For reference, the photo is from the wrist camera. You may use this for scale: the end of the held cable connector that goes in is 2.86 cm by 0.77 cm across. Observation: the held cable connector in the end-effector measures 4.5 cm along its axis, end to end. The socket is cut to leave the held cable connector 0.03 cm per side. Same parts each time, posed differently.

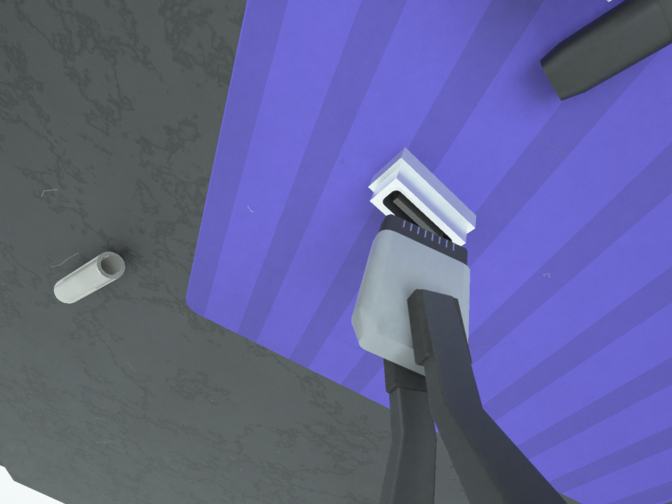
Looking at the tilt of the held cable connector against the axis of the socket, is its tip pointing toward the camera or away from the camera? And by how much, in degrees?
3° toward

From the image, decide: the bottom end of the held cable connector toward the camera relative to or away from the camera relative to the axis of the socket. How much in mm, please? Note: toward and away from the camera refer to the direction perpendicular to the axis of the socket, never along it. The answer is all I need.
5 mm toward

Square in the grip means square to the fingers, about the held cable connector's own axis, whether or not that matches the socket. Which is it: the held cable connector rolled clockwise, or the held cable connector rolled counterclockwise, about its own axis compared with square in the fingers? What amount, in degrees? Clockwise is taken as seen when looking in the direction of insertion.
0°

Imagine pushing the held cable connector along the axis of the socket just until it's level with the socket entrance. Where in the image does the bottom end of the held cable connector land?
[429, 212]

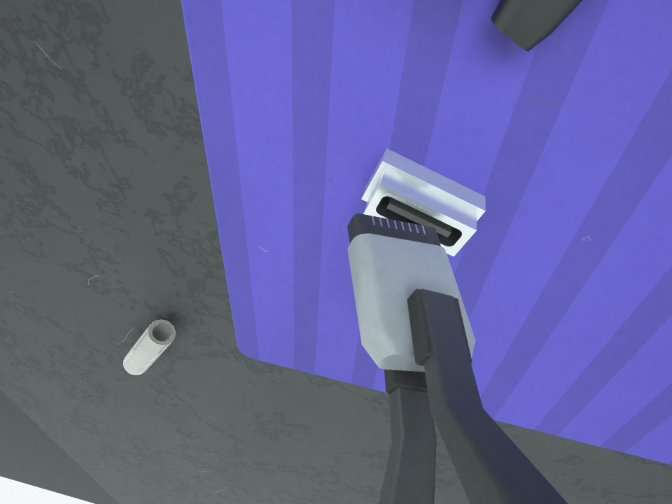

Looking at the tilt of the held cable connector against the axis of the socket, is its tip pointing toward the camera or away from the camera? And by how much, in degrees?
8° toward

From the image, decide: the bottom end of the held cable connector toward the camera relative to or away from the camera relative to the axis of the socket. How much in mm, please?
3 mm toward

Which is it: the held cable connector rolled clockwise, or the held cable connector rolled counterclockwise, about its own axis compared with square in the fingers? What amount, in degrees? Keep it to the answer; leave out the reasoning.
0°

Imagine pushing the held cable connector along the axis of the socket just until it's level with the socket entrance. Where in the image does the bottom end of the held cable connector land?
[396, 211]

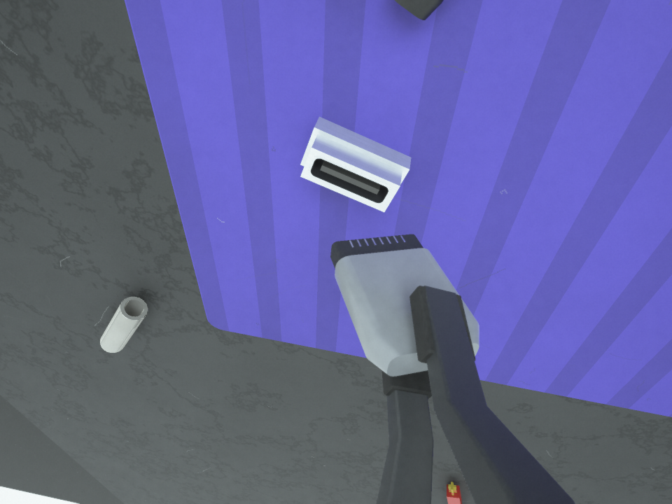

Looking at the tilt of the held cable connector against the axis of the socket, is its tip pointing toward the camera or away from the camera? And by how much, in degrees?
8° away

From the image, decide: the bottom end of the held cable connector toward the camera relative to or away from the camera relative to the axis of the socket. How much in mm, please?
2 mm away

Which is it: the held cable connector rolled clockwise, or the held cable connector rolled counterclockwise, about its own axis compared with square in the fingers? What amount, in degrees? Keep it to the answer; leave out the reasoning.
13° counterclockwise

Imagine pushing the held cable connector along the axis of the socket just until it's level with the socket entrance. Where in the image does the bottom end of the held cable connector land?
[383, 194]

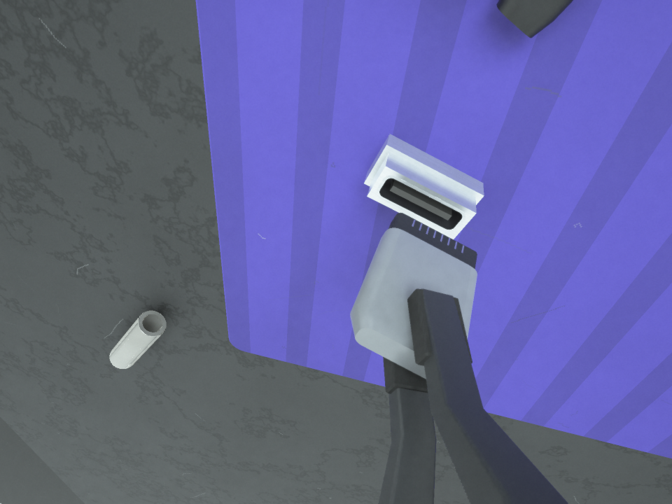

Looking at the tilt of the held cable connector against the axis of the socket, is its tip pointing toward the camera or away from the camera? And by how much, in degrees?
2° toward

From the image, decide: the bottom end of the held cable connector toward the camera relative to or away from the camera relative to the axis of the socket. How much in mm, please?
3 mm away

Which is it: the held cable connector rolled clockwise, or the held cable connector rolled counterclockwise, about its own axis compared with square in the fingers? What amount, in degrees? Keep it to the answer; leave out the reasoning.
0°

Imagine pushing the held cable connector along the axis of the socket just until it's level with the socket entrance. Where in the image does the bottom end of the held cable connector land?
[435, 213]

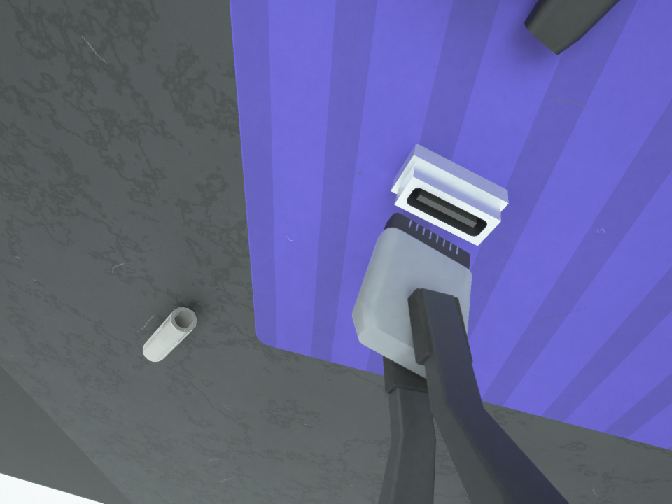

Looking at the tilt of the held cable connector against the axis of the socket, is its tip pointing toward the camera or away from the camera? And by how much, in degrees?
1° away

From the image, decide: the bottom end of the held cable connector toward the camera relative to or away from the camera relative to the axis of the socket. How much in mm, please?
2 mm toward

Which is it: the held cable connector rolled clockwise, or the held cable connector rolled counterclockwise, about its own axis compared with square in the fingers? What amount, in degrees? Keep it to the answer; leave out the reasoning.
4° clockwise

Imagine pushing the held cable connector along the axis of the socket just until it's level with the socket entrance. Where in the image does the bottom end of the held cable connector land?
[432, 206]

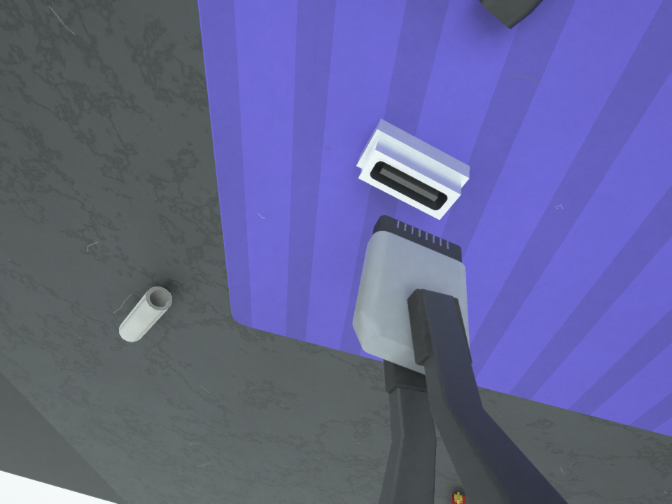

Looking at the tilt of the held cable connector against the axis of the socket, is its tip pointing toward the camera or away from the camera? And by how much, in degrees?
0°

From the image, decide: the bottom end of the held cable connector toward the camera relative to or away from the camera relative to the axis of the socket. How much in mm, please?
2 mm away

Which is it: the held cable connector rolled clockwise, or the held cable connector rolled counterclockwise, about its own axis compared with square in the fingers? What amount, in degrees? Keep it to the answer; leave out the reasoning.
0°

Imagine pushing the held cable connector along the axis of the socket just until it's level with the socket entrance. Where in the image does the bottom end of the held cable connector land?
[424, 193]

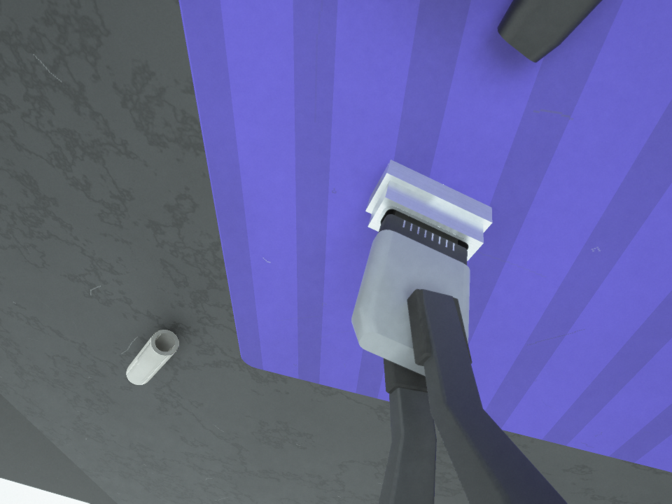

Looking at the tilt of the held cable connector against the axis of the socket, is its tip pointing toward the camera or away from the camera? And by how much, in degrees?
0°

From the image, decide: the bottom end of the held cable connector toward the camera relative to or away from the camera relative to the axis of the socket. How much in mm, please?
0 mm

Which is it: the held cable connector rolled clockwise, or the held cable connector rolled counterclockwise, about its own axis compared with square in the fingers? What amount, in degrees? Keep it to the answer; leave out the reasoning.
0°

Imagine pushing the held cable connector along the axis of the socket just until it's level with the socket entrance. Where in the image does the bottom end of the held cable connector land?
[424, 234]

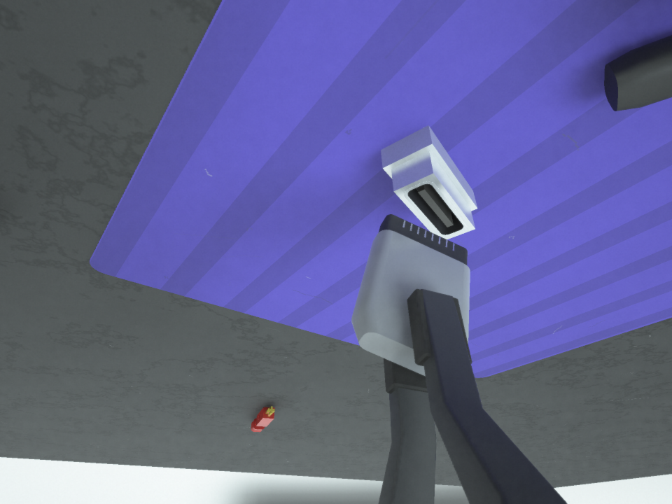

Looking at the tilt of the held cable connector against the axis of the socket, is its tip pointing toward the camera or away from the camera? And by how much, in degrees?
17° away

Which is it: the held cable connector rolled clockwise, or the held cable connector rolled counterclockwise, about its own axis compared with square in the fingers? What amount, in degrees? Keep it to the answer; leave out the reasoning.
0°

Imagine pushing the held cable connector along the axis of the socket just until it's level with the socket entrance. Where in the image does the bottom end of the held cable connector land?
[419, 211]
